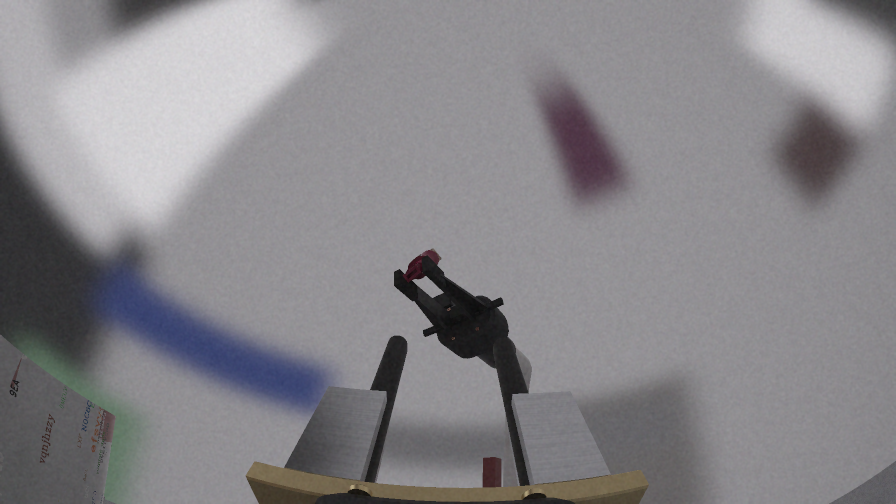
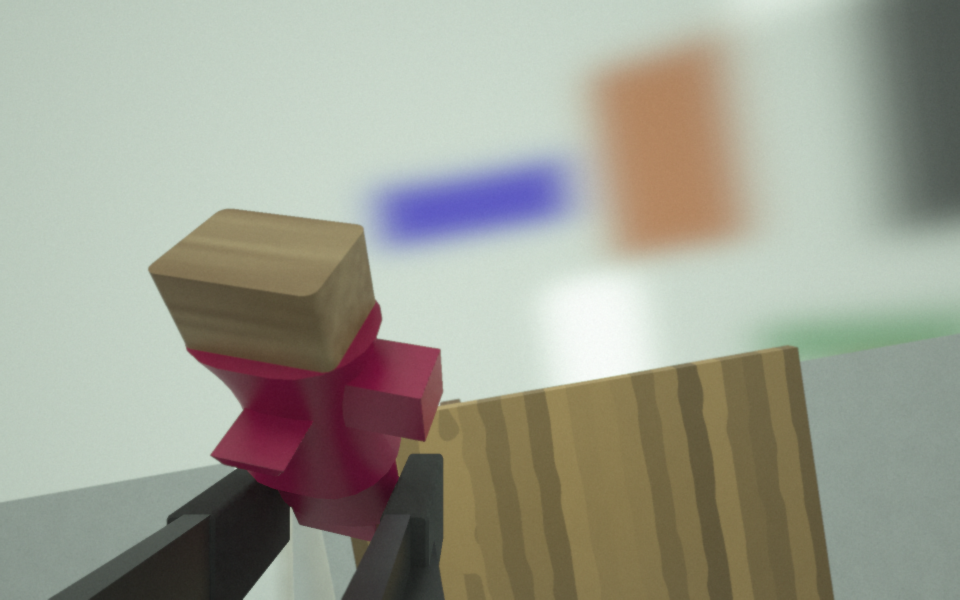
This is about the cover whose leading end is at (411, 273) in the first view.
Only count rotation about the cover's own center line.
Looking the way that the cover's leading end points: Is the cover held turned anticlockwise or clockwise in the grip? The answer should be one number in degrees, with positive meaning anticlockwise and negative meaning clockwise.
-13

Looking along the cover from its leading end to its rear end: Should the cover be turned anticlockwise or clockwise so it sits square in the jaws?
clockwise
